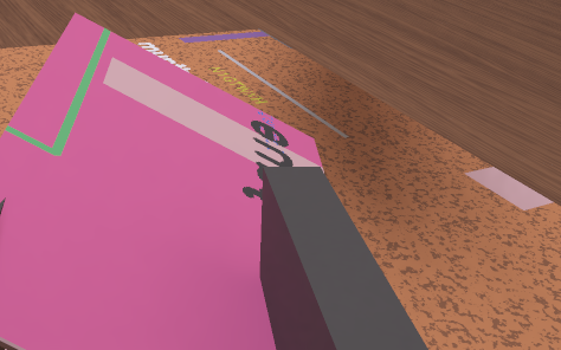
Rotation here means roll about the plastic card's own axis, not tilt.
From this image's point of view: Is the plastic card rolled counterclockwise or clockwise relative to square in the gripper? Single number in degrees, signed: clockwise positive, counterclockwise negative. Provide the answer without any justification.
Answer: +28
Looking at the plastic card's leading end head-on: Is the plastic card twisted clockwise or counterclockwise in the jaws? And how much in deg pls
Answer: 28° counterclockwise
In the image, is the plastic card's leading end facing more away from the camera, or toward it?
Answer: Away
